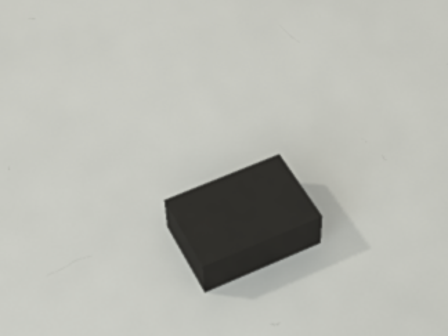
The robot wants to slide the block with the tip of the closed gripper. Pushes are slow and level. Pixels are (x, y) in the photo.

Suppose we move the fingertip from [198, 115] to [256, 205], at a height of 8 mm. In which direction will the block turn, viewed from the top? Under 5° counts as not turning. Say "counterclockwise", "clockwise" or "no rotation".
clockwise
